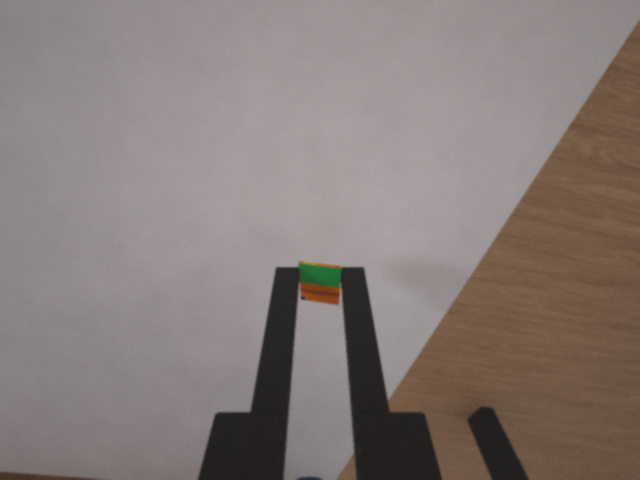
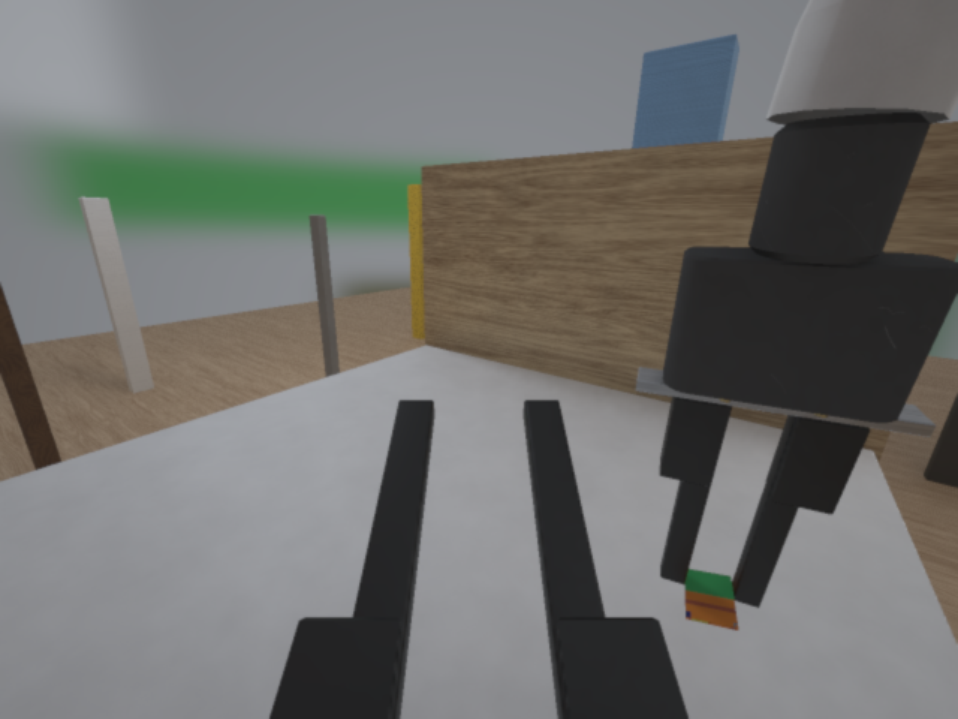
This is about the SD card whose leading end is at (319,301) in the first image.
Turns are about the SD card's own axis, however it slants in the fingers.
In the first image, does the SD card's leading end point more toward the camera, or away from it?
away
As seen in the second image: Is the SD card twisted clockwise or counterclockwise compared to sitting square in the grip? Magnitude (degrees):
counterclockwise, 10.4 degrees
